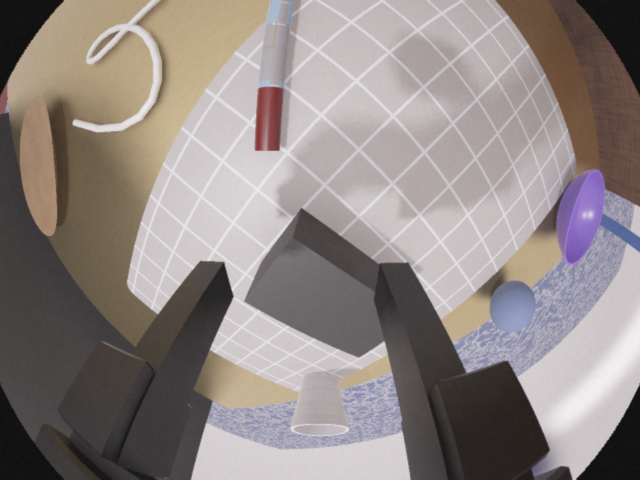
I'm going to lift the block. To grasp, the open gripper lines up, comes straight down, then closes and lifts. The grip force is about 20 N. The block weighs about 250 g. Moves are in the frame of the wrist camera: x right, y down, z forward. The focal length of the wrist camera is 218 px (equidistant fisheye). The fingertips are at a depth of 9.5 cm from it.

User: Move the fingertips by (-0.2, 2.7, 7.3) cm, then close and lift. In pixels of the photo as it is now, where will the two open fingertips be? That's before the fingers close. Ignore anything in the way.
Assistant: (265, 297) and (349, 298)

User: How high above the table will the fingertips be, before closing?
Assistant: 1.6 cm

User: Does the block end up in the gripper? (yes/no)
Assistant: no

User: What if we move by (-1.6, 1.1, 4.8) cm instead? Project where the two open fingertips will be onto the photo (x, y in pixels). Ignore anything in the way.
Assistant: (236, 282) and (334, 284)

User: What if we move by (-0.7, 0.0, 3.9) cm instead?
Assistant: (244, 268) and (350, 270)

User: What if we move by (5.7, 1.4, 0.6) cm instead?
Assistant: (348, 308) and (465, 299)

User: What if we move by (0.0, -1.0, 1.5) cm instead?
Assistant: (239, 257) and (369, 258)

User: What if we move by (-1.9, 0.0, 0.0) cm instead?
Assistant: (197, 277) and (335, 282)

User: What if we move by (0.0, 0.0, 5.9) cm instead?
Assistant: (261, 265) and (355, 266)

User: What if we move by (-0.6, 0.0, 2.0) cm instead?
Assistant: (232, 273) and (355, 275)

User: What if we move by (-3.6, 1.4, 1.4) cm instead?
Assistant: (186, 295) and (298, 303)
